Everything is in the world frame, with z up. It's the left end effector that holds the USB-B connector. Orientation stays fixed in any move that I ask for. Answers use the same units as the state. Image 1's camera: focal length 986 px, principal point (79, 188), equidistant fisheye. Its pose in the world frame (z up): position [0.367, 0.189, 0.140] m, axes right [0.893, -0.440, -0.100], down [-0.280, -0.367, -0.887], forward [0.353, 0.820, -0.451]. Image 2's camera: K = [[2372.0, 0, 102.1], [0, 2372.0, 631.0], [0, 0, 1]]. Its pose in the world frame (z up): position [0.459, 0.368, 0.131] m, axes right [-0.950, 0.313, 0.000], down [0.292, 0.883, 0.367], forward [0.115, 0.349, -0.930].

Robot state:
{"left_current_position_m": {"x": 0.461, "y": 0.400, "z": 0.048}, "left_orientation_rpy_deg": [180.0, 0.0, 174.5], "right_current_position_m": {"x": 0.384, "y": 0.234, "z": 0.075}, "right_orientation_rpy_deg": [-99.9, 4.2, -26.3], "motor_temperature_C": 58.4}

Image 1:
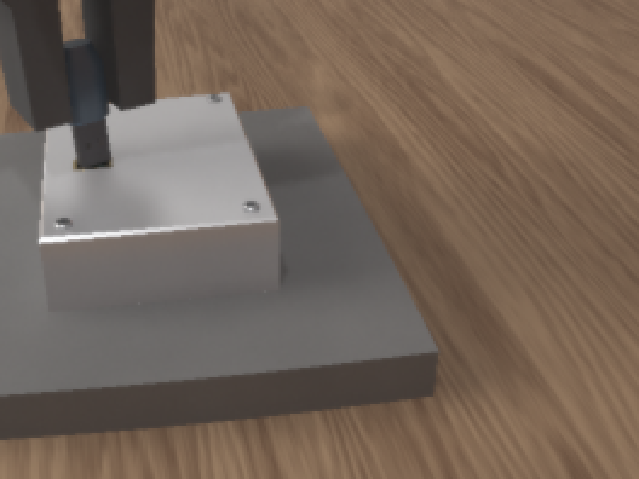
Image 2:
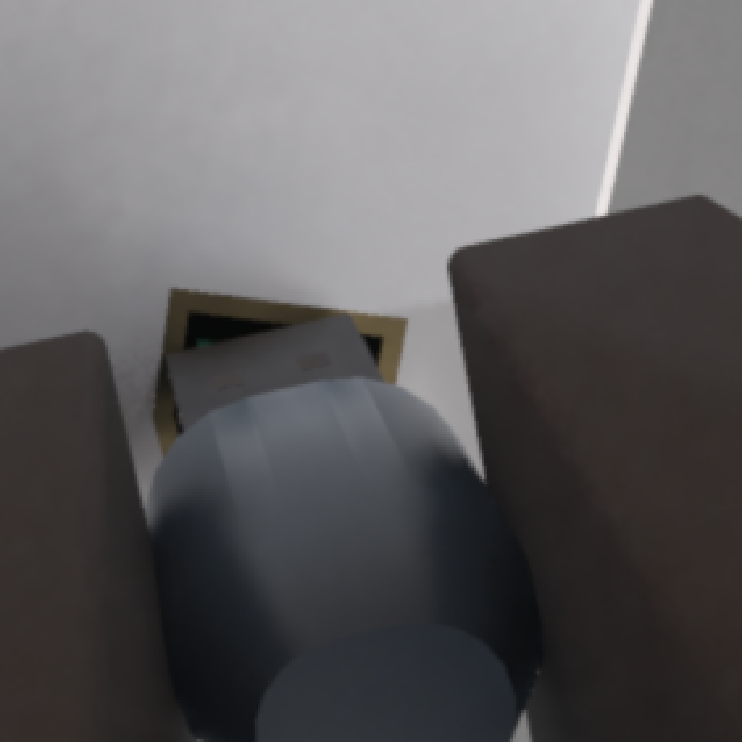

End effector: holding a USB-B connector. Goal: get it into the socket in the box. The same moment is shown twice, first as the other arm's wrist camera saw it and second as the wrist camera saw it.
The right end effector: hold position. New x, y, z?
{"x": 0.384, "y": 0.234, "z": 0.075}

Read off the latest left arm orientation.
[180.0, 0.0, 174.5]

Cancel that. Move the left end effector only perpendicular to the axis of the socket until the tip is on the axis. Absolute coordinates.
{"x": 0.461, "y": 0.400, "z": 0.048}
